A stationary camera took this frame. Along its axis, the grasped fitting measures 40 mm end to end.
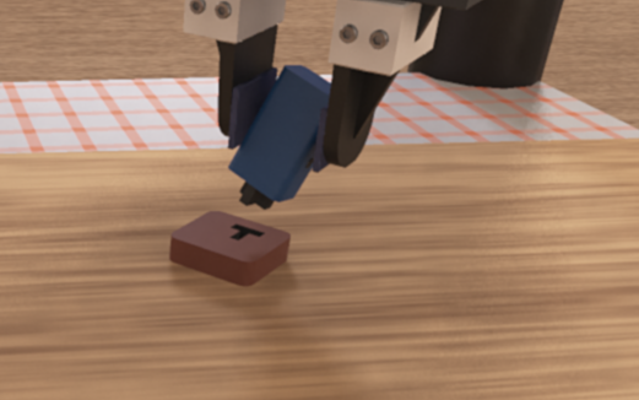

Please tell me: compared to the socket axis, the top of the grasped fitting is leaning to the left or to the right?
Right
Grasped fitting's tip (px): (249, 201)
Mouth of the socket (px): (242, 233)
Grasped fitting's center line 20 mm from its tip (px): (283, 144)
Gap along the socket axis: 9.9 mm
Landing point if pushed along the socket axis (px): (245, 231)
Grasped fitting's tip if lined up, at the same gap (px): (246, 203)
